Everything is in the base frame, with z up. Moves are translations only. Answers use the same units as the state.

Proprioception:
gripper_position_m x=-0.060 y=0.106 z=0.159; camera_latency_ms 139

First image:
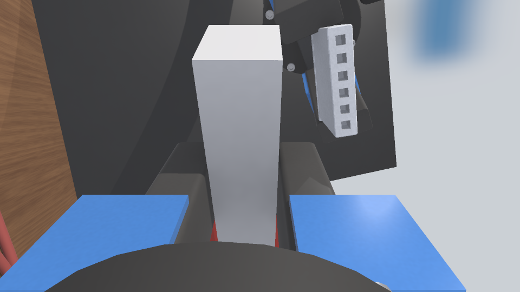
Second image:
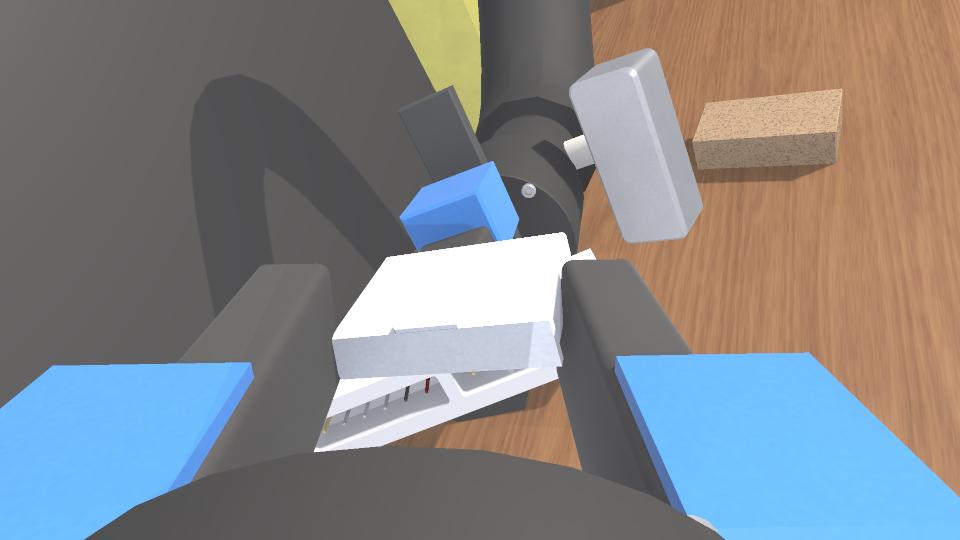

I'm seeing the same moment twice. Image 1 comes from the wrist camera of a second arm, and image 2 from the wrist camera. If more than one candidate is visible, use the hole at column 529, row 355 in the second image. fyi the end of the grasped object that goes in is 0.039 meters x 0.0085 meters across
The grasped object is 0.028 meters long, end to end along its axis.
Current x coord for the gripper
-0.060
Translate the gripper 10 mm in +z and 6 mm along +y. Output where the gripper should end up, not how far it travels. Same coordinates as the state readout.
x=-0.060 y=0.112 z=0.169
